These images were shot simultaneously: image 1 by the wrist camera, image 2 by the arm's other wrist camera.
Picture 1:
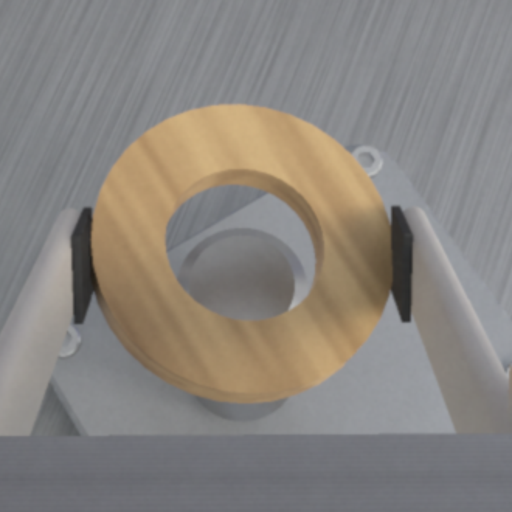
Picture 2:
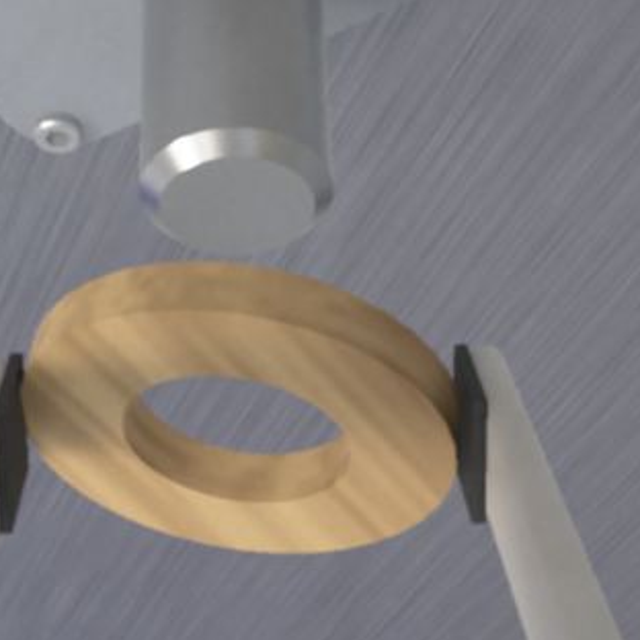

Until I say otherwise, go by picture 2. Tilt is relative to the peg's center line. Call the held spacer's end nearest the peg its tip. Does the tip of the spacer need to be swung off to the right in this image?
No.

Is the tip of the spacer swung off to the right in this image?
Yes.

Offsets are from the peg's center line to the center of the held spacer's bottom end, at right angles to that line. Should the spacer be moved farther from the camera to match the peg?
Yes
